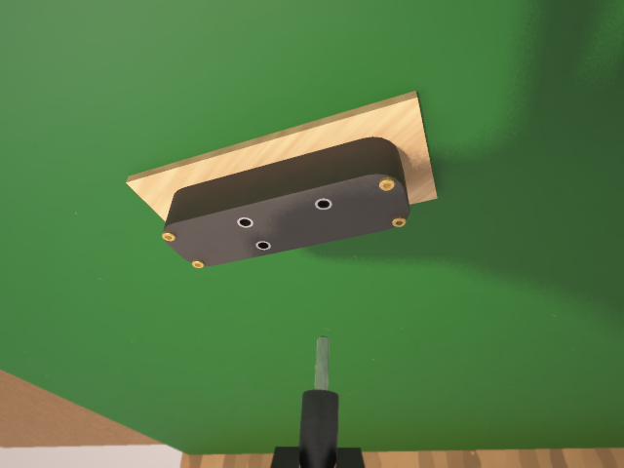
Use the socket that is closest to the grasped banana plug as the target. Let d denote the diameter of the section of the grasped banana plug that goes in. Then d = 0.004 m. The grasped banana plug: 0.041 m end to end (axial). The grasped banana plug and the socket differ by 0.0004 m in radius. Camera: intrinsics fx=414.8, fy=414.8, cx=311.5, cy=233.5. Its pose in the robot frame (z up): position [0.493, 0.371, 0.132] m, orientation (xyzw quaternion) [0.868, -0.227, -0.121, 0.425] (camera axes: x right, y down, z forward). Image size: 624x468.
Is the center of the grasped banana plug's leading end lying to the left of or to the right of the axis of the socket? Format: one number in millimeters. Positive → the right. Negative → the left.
0.0
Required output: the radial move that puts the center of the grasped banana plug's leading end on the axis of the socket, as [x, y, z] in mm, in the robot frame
[2.8, 5.1, 0.0]
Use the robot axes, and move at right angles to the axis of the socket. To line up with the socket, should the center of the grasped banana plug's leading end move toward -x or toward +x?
+x
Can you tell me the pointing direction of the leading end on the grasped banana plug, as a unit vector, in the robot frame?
[0.04, -0.02, -1.00]
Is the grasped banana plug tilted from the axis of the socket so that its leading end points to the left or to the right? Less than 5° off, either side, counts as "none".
none
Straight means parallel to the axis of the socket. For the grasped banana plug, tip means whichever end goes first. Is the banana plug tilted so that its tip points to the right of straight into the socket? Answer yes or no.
yes
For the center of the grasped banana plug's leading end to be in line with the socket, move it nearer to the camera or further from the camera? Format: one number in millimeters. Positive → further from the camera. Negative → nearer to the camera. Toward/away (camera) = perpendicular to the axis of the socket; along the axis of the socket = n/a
-5.8
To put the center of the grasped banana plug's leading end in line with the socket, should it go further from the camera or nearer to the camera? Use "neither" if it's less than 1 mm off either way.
nearer
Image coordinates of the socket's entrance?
(323, 204)
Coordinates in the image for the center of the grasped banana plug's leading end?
(323, 337)
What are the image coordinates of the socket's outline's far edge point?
(323, 208)
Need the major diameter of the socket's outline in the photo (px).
12
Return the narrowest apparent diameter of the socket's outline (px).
8
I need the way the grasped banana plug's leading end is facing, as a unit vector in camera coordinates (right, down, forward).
[0.06, -0.79, 0.61]
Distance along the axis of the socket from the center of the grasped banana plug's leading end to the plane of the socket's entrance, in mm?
52.2 mm
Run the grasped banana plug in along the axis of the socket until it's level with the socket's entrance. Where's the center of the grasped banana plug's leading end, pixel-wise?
(323, 213)
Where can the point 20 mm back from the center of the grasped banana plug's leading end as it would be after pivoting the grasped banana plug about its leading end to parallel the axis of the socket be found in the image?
(323, 402)
